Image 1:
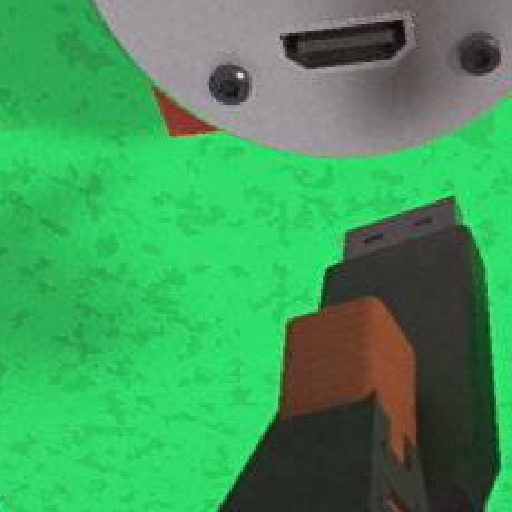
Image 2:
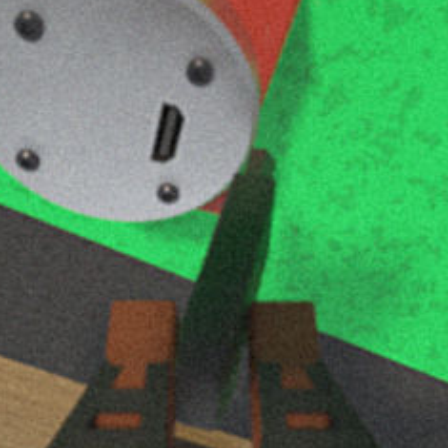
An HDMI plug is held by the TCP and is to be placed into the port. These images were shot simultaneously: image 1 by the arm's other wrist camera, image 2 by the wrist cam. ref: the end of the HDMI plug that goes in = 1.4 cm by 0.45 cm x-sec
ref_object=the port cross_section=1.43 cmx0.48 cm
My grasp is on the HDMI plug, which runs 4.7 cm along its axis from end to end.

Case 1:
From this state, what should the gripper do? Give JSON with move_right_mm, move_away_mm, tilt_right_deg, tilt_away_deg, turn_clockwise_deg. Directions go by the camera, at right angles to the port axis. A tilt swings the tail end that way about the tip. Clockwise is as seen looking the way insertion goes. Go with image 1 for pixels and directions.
{"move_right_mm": -8.0, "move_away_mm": -16.7, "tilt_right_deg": 2, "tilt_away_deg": 10, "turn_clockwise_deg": 14}
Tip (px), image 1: (406, 227)
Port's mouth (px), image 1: (345, 45)
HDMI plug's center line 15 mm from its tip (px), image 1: (403, 298)
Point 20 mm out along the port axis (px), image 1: (336, 149)
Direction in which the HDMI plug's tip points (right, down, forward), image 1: [0.03, -0.61, 0.79]
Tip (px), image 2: (262, 180)
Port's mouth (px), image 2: (167, 135)
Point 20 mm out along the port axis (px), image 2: (153, 207)
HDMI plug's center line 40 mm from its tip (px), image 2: (208, 361)
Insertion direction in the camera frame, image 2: [0.07, -0.77, 0.63]
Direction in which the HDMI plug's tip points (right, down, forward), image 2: [0.24, -0.73, 0.65]
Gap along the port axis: 1.20 cm
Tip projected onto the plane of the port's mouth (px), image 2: (263, 138)
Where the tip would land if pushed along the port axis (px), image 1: (406, 166)
